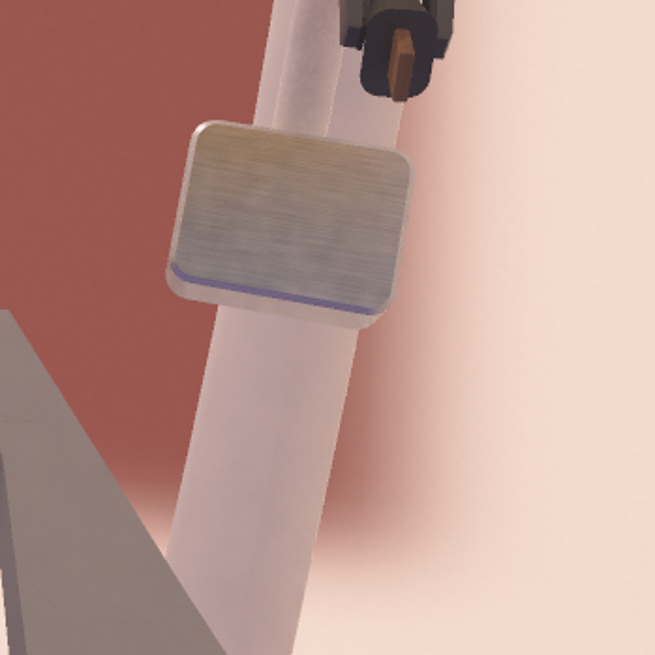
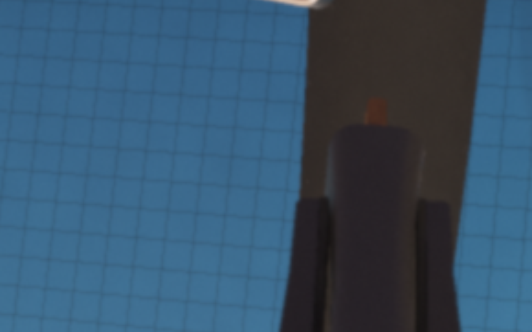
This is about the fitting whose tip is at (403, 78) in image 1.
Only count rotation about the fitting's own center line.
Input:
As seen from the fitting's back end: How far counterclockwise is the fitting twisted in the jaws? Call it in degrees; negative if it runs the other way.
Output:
-4
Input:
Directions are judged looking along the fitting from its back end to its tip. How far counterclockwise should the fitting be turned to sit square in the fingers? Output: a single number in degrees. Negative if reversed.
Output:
4
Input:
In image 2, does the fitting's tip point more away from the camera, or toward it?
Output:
away
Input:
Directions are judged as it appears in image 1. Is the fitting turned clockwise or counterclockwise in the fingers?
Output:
counterclockwise
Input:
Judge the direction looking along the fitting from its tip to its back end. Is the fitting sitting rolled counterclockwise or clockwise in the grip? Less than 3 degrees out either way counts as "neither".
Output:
counterclockwise
